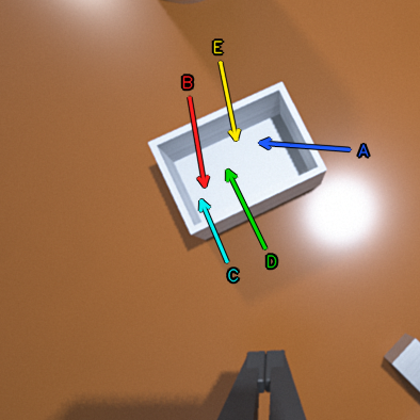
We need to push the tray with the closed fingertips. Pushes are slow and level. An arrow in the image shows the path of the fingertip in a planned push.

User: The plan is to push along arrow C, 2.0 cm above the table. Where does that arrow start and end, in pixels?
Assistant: From (226, 261) to (201, 201)

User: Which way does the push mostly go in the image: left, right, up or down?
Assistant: up

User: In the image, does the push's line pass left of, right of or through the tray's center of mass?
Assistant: Left of it

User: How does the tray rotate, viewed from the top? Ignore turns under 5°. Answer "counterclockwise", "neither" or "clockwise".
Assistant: clockwise
